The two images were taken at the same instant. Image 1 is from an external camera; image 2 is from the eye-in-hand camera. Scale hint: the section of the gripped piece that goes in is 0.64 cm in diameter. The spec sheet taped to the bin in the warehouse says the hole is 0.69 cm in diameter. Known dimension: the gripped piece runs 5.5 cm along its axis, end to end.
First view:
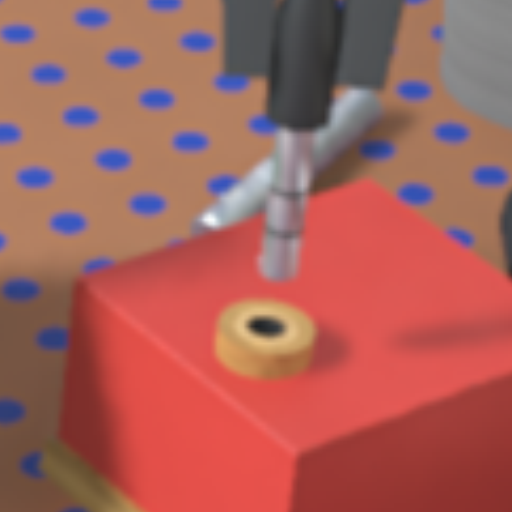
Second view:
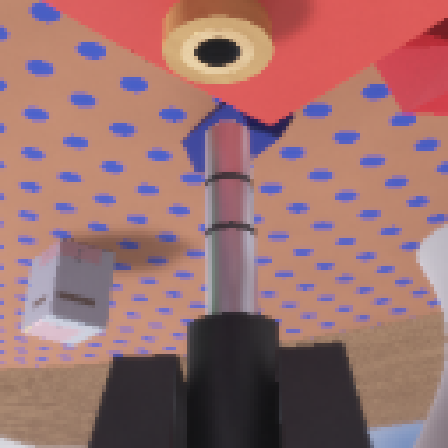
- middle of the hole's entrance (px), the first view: [266, 327]
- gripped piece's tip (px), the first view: [278, 275]
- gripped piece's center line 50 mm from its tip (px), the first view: [311, 5]
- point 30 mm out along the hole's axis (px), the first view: [286, 169]
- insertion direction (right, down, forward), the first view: [-0.12, 0.91, 0.41]
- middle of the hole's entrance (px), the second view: [217, 51]
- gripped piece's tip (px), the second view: [227, 128]
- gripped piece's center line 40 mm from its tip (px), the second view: [235, 403]
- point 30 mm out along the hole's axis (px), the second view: [222, 233]
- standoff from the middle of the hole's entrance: 12 mm
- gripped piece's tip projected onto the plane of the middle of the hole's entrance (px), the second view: [225, 63]
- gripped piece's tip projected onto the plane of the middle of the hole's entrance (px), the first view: [270, 337]

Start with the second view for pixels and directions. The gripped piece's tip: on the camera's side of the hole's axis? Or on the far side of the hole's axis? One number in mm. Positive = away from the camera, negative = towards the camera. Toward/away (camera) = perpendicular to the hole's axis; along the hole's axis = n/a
3

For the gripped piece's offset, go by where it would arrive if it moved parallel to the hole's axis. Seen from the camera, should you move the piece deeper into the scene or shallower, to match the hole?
Shallower

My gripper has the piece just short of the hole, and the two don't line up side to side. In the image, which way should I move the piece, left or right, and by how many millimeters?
Left, 1 mm

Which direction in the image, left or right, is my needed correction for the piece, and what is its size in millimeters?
Left, 1 mm

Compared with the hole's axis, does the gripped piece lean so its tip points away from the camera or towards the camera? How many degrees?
0°
